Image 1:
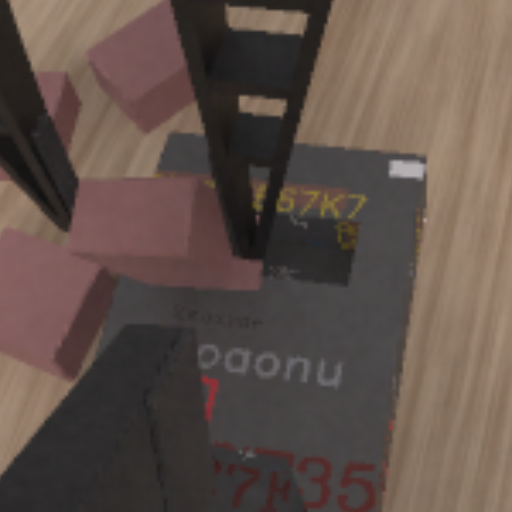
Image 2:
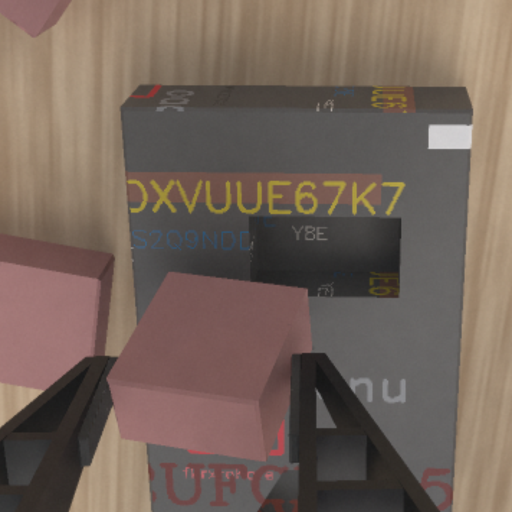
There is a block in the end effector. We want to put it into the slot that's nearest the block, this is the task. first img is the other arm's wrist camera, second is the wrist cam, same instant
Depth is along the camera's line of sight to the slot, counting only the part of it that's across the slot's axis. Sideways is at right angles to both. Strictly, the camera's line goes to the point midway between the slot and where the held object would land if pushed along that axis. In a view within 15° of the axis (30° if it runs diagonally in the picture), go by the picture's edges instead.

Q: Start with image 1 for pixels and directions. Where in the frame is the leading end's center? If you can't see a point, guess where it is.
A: x=208, y=255
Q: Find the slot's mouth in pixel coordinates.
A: x=290, y=246
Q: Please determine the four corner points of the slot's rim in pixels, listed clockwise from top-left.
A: x=236, y=208, x=360, y=221, x=348, y=286, x=219, y=270
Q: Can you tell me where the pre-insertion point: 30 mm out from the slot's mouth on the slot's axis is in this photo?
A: x=264, y=152
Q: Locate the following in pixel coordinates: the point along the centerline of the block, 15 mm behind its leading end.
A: x=165, y=234
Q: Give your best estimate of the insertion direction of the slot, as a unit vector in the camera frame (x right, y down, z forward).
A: [0.00, 0.57, 0.82]
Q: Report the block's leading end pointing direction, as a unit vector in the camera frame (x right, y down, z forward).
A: [0.25, 0.32, 0.91]
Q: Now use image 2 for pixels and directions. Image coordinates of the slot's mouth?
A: x=324, y=257
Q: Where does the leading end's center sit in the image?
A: x=242, y=308
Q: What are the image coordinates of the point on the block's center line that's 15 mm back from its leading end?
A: x=211, y=369
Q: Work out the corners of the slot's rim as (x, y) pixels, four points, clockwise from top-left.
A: x=248, y=215, x=401, y=217, x=399, y=297, x=251, y=295
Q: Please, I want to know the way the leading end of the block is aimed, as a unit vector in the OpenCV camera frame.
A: [0.26, -0.65, 0.72]
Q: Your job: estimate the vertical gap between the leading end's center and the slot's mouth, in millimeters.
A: 6
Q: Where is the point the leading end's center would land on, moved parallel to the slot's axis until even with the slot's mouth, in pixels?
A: x=245, y=295
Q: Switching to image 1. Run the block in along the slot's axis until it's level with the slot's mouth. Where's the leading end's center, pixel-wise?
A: x=214, y=269
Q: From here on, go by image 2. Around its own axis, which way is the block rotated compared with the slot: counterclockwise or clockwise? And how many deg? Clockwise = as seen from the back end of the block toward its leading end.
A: 0.5° counterclockwise
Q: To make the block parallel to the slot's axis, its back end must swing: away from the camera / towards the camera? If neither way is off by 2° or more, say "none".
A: towards
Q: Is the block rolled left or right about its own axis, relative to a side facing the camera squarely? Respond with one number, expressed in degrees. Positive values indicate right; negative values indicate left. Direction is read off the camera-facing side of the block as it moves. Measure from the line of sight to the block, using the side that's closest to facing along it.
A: -25.7
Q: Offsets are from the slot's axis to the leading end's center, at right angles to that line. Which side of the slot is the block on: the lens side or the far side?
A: the far side
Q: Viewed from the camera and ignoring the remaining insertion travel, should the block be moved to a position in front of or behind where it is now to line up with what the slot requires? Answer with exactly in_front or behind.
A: in_front
